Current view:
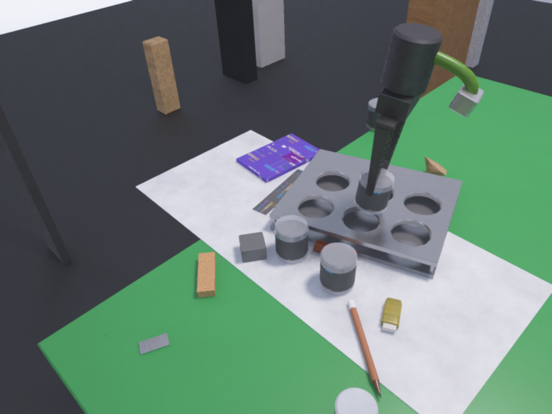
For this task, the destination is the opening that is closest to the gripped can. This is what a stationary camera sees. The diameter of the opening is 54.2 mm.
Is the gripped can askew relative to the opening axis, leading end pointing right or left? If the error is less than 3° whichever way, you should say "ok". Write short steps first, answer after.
Leading end at (370, 204)
20 mm back along its center line: (372, 194)
If it were straight, that would be at (371, 193)
The difference has a component of 1.7 px right
At about 0.7 px/mm, that's 1.7 / 0.7 = 2.4 mm
Its back end leans asin(2.4 / 20) = 7° that way, so its leading end points left
=> left
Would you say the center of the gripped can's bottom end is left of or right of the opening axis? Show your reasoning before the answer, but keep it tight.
Leading end at (370, 204), opening at (361, 218)
Gap along the axis ≈ 15.3 mm
Pushed straight in, it lands at (369, 212)
Its miss has a component of 7.1 px right
Scale that way ≈ 0.69 px/mm
Offset = 7.1 / 0.69 = 10.3 mm
=> right
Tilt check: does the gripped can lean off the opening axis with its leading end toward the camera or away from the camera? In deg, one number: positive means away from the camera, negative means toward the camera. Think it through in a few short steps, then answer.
If it were straight, the gripped can would be seen about 52° from end-on
It's seen about 50° from end-on
Its back end leans 52 - 50 = 2° toward the camera, so its leading end points away from the camera
=> 2
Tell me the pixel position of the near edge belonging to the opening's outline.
(359, 230)
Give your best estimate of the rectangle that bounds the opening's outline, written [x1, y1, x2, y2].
[342, 207, 379, 231]
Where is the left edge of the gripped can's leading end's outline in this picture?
(355, 201)
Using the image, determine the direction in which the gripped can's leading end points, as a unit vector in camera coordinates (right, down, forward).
[-0.07, 0.74, 0.67]
